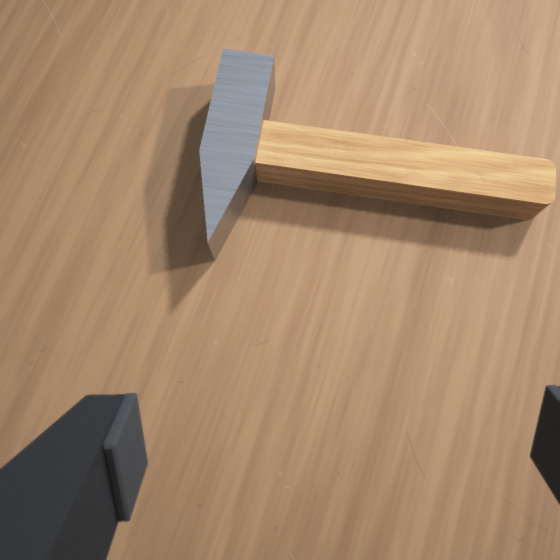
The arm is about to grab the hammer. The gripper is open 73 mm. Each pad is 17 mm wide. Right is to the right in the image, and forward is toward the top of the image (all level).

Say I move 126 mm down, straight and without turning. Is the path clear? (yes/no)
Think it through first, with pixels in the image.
Path of the gripper's tip: (339, 424) to (309, 425)
Height above the table: 148 mm to 22 mm
Nothing is in the way.
Answer: yes

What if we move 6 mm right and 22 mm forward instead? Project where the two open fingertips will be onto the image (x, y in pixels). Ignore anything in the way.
(181, 310) and (551, 303)

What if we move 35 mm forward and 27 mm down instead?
(181, 285) and (468, 279)
